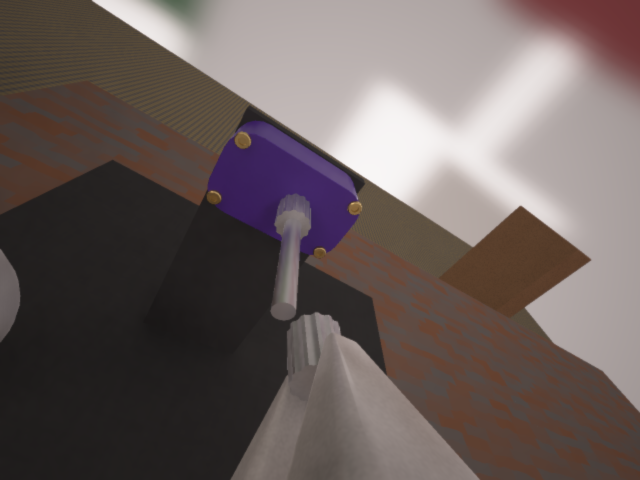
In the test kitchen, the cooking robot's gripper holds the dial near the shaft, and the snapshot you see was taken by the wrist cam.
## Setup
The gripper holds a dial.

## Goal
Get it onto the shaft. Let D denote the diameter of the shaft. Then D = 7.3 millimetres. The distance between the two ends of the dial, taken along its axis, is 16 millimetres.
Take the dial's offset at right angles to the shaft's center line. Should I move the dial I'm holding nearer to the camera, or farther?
I should move it nearer.
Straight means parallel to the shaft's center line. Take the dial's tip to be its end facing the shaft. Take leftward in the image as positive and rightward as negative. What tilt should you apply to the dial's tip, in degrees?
-5.2°
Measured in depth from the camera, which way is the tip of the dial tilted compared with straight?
Away from the camera
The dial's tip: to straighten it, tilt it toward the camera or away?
Toward, by 3.3°.
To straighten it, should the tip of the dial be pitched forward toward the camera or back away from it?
The tip should be pitched forward toward the camera.
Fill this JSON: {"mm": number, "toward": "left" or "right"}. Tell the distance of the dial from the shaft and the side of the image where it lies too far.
{"mm": 9.1, "toward": "right"}
